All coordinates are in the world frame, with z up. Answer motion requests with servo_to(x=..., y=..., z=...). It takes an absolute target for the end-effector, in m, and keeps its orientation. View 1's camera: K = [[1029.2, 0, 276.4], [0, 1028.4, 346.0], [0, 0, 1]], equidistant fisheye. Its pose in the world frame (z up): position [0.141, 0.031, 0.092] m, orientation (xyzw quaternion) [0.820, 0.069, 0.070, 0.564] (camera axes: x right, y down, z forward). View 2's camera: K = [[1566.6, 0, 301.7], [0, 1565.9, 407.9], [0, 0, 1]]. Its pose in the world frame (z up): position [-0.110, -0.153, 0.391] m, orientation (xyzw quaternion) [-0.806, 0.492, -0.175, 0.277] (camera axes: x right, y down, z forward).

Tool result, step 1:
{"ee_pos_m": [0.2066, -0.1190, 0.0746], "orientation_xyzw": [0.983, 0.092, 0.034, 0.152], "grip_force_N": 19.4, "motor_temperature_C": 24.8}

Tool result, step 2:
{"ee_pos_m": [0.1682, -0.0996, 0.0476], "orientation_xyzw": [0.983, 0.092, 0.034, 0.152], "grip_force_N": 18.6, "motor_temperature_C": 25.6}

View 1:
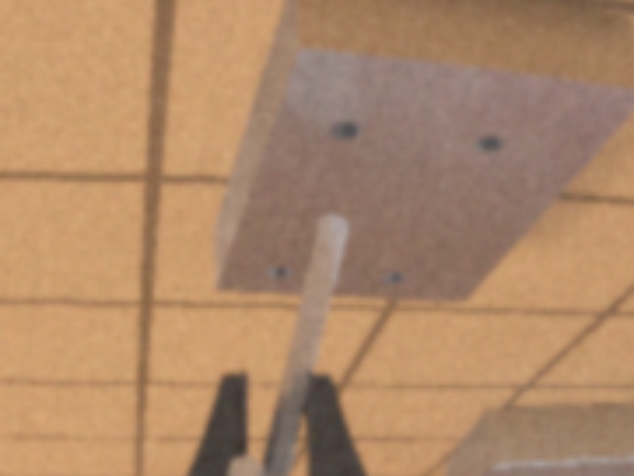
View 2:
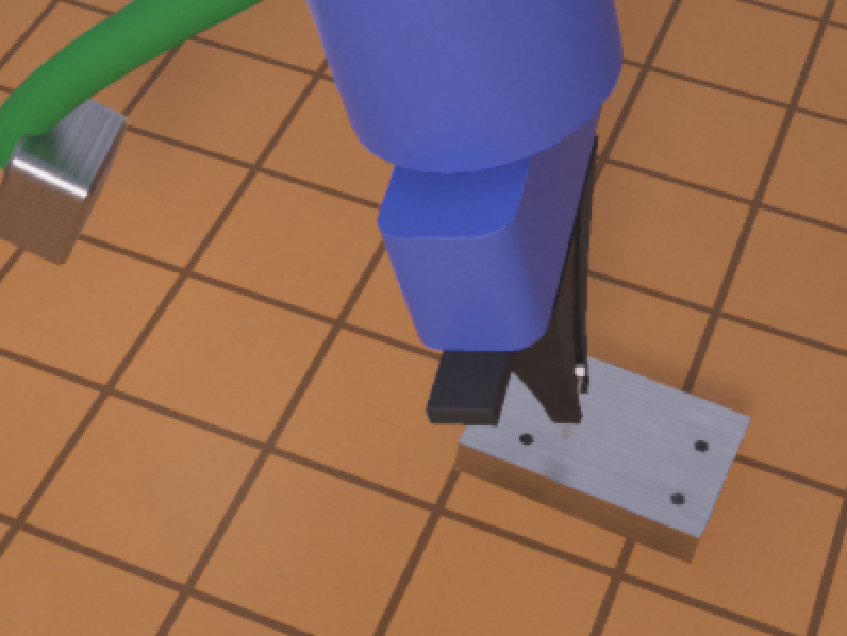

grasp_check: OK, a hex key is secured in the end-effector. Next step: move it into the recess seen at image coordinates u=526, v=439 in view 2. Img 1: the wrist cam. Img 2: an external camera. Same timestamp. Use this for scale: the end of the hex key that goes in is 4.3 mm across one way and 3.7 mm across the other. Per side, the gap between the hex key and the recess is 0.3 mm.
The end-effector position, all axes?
[0.1682, -0.0996, 0.0476]

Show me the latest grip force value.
18.6 N

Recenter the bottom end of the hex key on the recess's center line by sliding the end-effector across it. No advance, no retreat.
servo_to(x=0.1677, y=-0.0886, z=0.0476)
